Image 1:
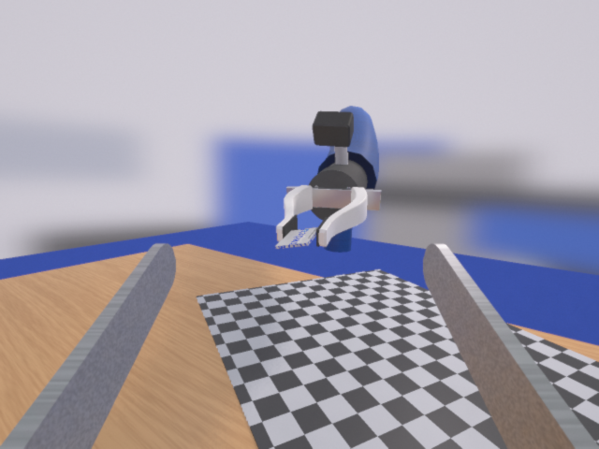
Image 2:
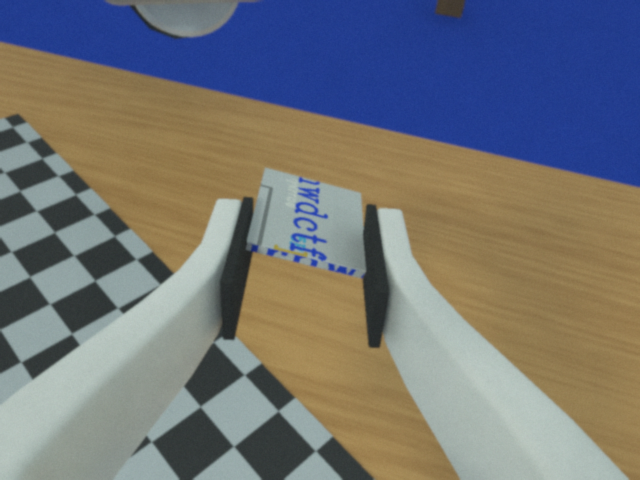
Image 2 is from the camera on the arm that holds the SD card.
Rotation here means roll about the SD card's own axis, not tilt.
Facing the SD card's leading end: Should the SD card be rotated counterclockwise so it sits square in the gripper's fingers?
no
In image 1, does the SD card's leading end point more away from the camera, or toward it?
toward
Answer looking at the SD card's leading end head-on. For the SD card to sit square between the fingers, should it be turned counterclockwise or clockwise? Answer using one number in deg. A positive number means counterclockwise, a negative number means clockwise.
-12.4
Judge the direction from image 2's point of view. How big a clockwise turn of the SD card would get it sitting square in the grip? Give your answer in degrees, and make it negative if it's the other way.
-12.4
